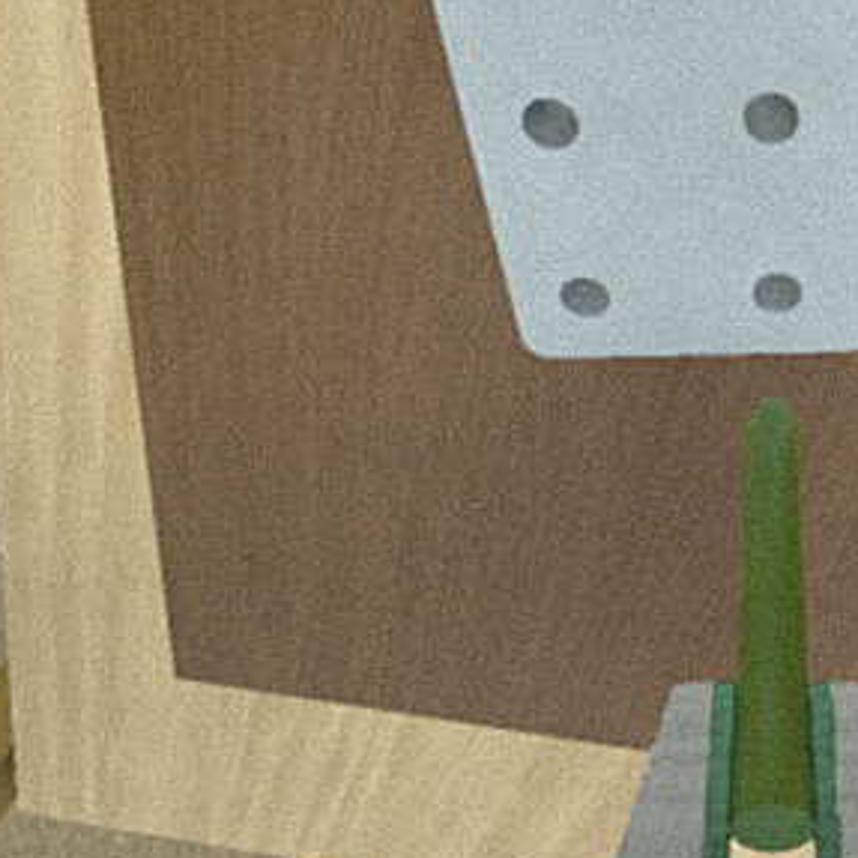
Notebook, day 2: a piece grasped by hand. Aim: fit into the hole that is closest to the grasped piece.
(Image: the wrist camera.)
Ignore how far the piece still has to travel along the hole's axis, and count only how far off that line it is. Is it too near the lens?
No
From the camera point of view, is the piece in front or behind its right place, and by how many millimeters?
Behind, 2.0 mm
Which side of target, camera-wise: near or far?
Far.
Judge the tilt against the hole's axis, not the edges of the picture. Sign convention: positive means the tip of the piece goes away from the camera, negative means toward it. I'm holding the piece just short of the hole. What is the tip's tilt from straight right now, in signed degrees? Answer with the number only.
6
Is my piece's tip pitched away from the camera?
Yes.
